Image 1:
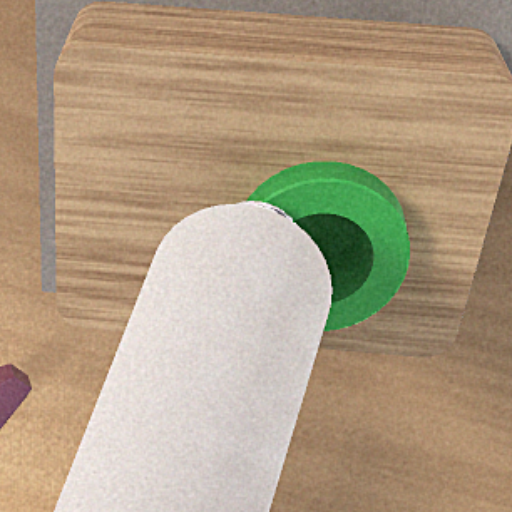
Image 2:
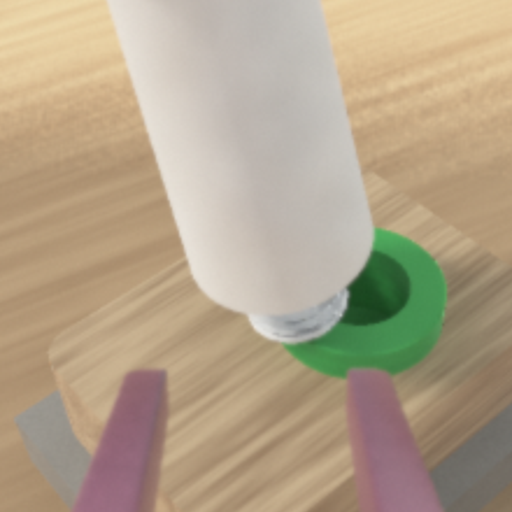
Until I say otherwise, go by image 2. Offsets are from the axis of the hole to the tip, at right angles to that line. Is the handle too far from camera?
No
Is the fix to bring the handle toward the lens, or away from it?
Away from the lens, 6 mm.
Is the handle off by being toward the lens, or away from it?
Toward the lens, 6 mm.
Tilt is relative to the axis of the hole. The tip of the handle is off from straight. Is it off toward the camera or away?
away
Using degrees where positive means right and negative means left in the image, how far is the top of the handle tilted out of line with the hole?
-9°
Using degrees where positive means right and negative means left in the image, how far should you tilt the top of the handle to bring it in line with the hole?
9°
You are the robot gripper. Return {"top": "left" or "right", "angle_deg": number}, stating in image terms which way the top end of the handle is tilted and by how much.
{"top": "left", "angle_deg": 9}
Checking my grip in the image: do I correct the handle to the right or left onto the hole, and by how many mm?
Right, 9 mm
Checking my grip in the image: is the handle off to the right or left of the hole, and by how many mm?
Left, 9 mm
